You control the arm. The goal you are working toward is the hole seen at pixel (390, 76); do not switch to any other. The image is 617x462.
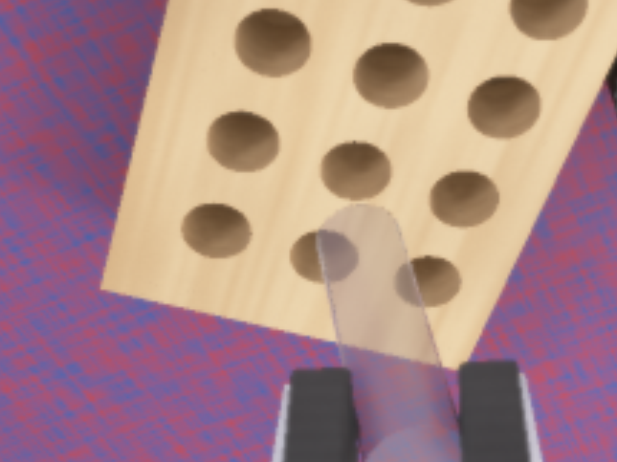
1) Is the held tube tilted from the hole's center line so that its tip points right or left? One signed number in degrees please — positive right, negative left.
-10.7
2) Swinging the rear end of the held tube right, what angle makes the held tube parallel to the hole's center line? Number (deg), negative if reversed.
-10.7
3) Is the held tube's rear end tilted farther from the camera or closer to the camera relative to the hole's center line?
farther
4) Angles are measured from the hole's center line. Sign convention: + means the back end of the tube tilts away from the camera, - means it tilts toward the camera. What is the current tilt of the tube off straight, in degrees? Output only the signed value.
+2.0
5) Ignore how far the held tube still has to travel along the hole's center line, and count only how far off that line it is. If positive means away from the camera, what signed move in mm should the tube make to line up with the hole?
-8.1 mm
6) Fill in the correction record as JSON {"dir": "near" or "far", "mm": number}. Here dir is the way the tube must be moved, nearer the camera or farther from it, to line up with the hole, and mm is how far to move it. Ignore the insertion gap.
{"dir": "near", "mm": 8.1}
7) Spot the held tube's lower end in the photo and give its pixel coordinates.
(357, 233)
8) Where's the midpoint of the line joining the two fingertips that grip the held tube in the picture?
(406, 407)
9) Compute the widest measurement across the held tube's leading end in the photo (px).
76 px
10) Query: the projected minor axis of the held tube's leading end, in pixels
57 px
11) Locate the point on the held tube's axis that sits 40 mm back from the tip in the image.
(408, 428)
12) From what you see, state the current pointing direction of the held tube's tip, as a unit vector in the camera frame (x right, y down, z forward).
[-0.21, -0.57, 0.79]
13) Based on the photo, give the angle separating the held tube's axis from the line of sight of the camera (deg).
40.8°
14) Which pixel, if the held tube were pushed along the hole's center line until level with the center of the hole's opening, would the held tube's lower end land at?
(361, 113)
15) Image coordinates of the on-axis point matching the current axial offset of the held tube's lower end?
(391, 192)
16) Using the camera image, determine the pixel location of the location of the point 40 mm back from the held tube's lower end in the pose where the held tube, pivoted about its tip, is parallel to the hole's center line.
(350, 424)
